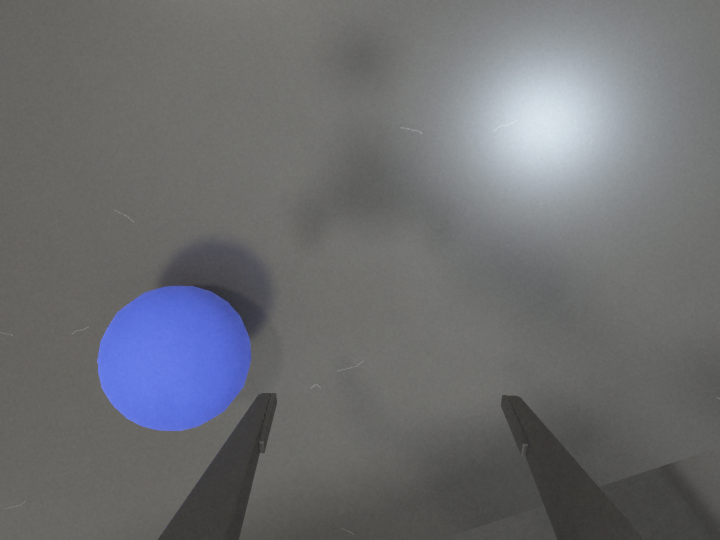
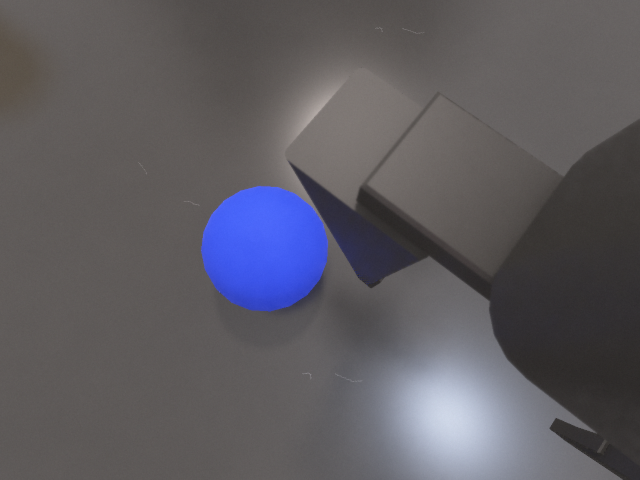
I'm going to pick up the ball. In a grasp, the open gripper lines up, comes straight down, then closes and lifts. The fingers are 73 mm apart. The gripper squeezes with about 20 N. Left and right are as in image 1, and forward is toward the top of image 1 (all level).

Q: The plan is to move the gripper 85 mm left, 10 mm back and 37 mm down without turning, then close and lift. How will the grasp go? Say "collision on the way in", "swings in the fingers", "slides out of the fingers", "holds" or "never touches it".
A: holds

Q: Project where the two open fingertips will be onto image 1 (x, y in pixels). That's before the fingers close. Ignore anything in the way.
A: (82, 359) and (263, 361)

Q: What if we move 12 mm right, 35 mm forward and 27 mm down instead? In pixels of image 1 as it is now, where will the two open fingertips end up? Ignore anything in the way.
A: (317, 266) and (527, 268)

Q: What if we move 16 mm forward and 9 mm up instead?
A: (268, 370) and (515, 373)

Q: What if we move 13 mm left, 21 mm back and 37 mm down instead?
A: (263, 382) and (440, 384)

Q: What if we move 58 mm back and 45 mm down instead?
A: (301, 437) and (460, 439)

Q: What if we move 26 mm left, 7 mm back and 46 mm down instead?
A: (234, 341) and (408, 343)

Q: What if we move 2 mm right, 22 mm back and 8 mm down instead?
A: (290, 434) and (494, 436)

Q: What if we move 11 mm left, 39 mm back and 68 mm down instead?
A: (283, 373) and (432, 374)

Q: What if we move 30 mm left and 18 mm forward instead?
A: (175, 350) and (410, 353)
